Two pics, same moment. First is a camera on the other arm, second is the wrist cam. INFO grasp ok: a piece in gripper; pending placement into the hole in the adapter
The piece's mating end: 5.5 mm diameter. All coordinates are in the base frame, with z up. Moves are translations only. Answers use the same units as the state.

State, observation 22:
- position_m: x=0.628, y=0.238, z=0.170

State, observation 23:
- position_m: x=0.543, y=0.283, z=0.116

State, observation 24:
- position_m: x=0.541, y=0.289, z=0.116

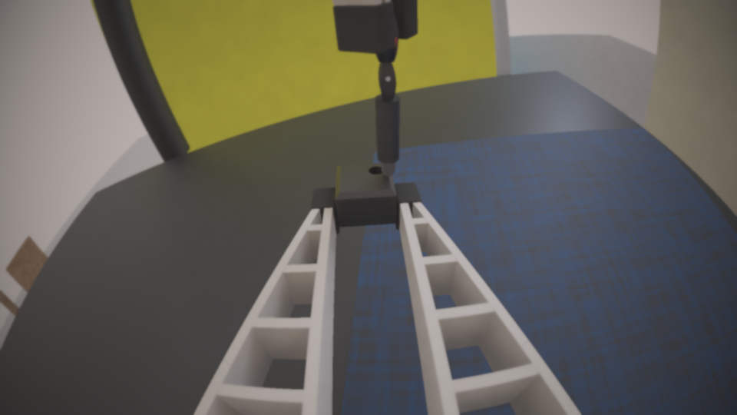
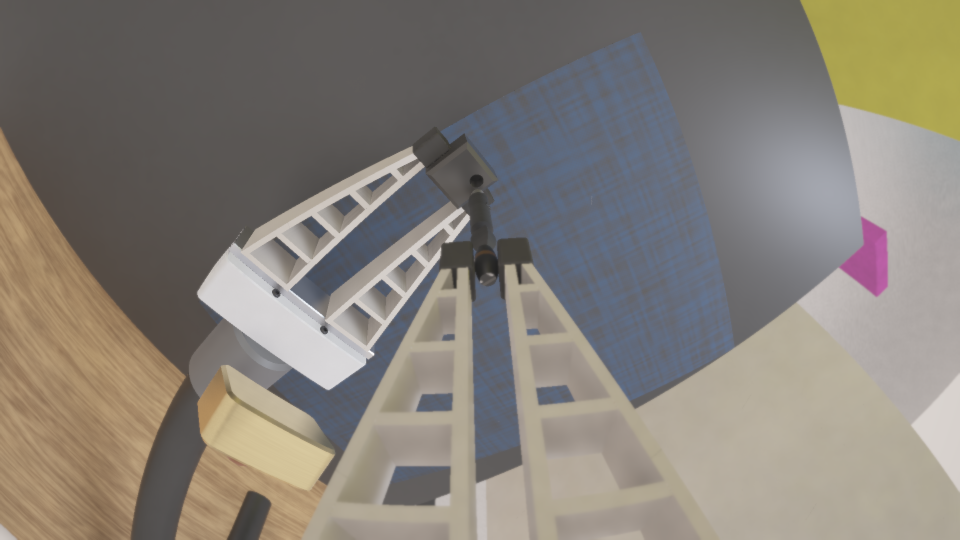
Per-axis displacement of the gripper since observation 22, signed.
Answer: x=-0.087, y=0.051, z=-0.054
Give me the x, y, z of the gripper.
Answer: x=0.541, y=0.289, z=0.116
